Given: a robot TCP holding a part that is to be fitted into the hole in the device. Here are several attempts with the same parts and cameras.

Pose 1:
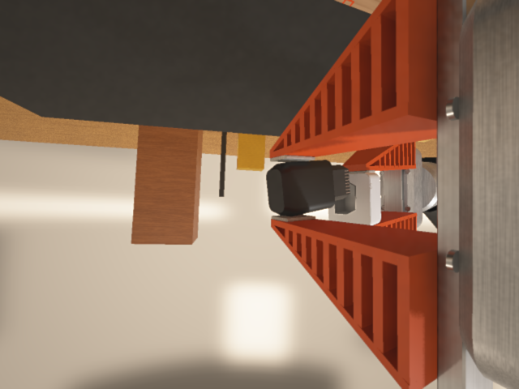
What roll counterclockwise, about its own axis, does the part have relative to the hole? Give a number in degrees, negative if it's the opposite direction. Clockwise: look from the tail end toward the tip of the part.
1
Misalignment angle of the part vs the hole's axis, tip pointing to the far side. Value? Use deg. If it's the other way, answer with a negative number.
-11
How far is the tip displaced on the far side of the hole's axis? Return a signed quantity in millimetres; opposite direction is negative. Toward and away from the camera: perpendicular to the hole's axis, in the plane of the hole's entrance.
-5.3
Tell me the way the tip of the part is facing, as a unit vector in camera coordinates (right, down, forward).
[0.83, -0.12, 0.55]

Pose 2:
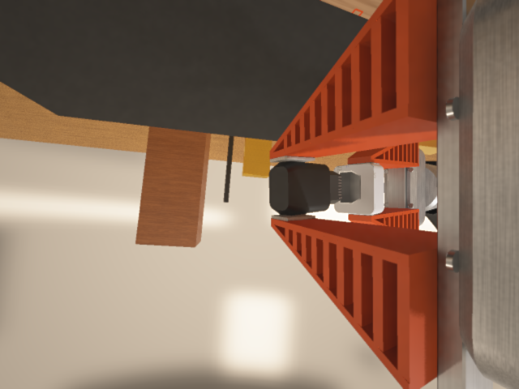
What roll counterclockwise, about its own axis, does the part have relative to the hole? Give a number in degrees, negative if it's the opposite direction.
0
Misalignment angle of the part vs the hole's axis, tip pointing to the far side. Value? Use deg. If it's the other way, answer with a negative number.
0
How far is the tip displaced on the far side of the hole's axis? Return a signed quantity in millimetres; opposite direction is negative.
0.0
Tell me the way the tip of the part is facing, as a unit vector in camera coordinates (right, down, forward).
[0.73, -0.03, 0.68]
